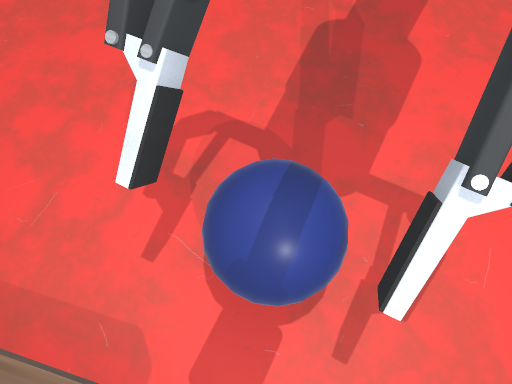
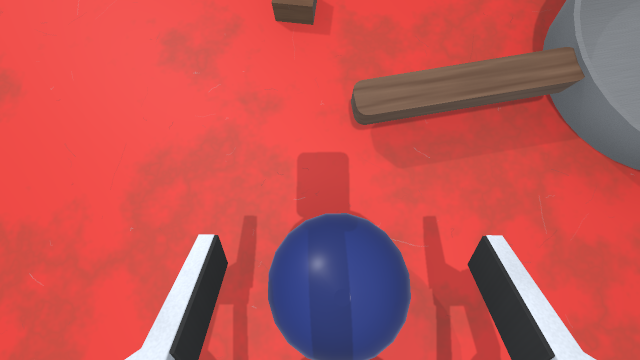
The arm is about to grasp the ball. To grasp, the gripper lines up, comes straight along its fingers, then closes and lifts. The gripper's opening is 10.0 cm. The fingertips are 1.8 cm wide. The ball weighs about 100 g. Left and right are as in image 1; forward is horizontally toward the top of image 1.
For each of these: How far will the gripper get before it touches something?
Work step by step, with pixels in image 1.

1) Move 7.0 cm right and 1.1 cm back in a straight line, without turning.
Path of the gripper's tip: (253, 238) to (441, 267)
Height above the table: 6.6 cm to 6.6 cm
After 3.1 cm, a finger hits the ball at (226, 192).
Answer: About 3.1 cm
